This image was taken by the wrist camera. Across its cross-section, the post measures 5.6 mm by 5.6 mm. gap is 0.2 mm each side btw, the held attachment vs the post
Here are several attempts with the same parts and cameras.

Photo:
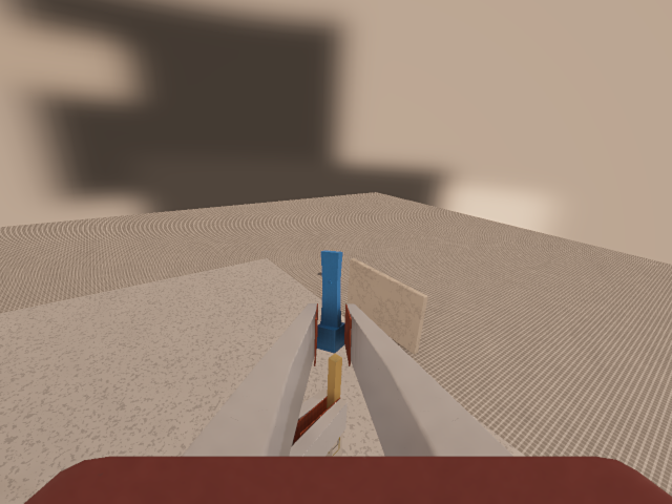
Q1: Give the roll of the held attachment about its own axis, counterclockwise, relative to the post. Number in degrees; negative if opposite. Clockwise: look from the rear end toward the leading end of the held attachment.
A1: 12.9

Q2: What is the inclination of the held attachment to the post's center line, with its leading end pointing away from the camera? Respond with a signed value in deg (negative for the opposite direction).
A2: -11.8

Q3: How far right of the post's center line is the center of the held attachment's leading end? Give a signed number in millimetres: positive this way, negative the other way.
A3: -3

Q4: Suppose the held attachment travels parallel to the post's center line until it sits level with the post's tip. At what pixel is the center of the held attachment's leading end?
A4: [330, 357]

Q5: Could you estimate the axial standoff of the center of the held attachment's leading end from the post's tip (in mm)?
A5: 7

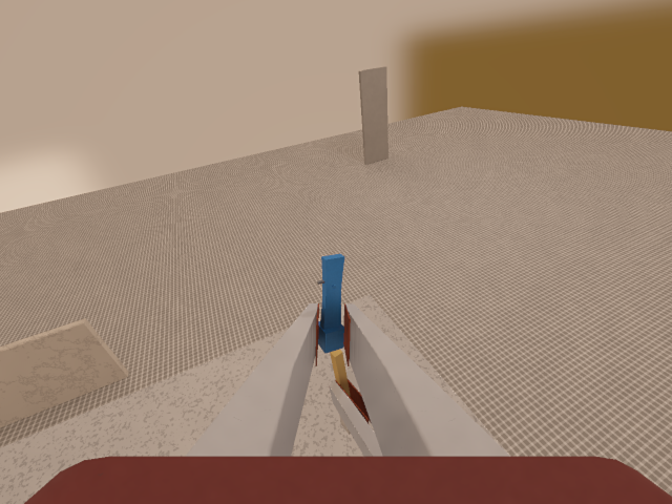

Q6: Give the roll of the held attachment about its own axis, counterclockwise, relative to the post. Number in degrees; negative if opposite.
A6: -7.9

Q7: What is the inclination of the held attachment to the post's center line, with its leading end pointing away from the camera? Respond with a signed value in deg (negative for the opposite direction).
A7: -12.0

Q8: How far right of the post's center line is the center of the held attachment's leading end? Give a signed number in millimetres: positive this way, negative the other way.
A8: -3

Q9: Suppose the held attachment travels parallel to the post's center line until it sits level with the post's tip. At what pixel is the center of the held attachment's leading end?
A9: [332, 356]

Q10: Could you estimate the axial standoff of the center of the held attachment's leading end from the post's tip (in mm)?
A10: 11

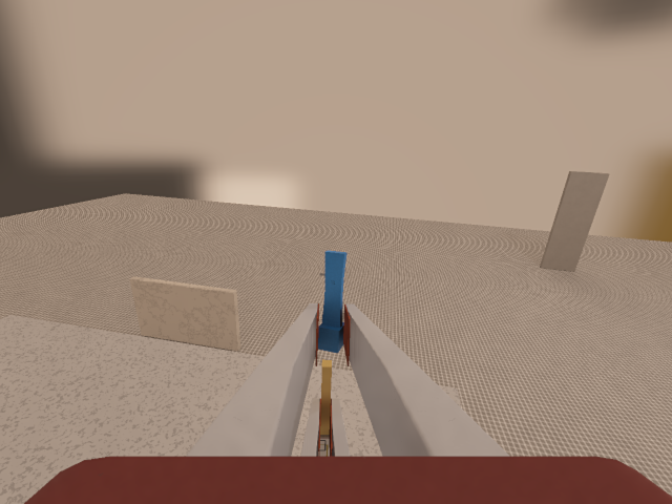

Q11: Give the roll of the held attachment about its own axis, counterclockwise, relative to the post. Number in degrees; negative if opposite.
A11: -19.7

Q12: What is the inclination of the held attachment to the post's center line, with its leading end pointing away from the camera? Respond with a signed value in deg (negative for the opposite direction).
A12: -10.7

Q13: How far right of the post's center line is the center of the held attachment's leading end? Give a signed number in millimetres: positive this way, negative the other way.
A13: 2

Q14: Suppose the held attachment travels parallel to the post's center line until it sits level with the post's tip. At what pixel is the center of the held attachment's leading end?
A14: [330, 364]

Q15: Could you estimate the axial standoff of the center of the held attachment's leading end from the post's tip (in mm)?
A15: 12

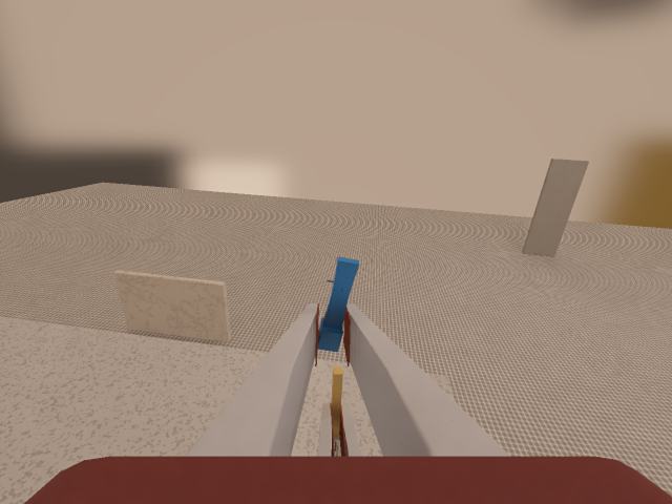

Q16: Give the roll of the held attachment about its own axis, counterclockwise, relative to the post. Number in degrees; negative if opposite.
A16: -2.7

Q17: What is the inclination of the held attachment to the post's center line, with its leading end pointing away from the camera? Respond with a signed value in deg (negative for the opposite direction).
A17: 0.9

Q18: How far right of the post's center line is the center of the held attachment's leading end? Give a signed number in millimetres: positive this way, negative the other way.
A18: -7

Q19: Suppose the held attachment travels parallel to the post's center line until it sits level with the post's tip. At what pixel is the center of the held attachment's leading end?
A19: [326, 370]

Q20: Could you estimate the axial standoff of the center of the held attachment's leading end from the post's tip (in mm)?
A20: 20

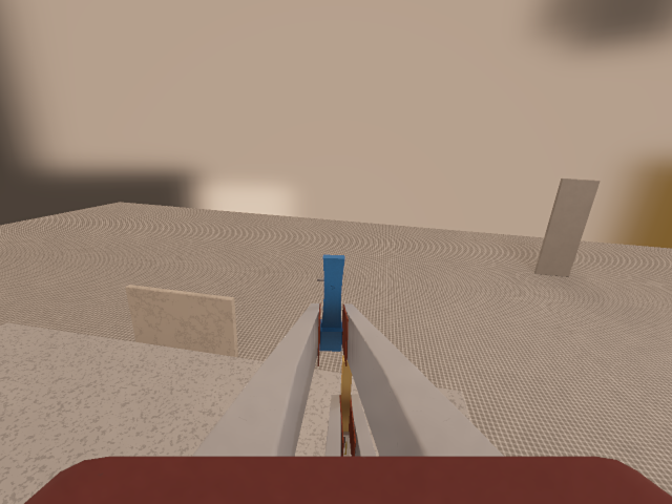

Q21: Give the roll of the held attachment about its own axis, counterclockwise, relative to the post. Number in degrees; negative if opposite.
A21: -0.9

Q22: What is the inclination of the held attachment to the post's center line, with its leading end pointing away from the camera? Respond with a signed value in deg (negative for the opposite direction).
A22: 1.5

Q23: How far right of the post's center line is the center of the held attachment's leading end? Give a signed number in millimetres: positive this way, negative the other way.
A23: -10

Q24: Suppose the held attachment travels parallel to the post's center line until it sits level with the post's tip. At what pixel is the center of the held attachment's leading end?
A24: [330, 359]

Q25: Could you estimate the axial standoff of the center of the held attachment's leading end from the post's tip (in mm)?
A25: 10
